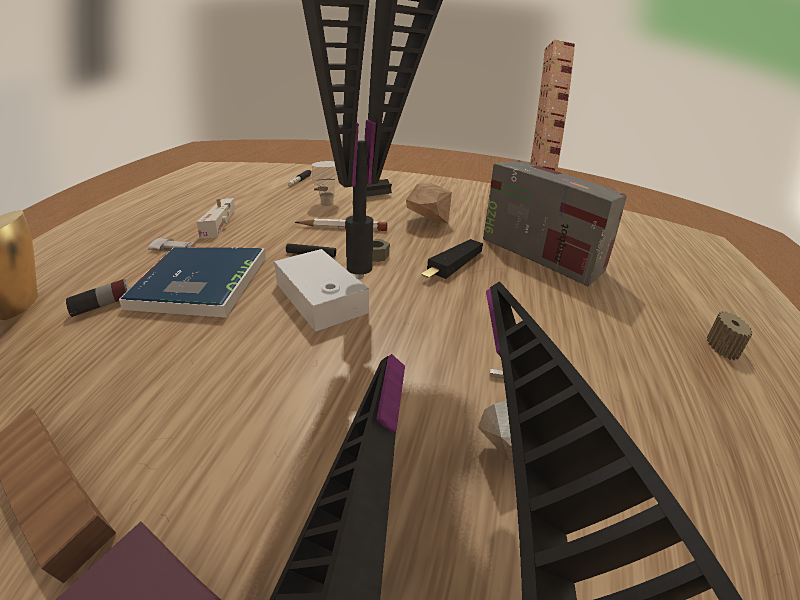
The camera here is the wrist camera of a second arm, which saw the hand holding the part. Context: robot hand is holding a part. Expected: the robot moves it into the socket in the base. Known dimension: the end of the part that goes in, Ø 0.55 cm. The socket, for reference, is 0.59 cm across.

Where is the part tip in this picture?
(359, 277)
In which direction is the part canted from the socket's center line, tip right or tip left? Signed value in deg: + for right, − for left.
0
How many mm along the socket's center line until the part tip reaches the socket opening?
2.3 mm
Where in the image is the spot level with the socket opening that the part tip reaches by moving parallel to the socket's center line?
(359, 281)
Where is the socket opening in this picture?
(330, 286)
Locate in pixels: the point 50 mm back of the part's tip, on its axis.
(359, 195)
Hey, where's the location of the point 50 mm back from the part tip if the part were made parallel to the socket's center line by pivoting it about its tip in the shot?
(359, 195)
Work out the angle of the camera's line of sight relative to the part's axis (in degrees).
61 degrees
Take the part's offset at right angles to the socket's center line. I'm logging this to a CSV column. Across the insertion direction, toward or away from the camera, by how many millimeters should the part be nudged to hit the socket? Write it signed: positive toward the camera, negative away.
4.8
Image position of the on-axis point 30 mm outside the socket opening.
(328, 238)
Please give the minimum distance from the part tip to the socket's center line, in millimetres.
17.9 mm
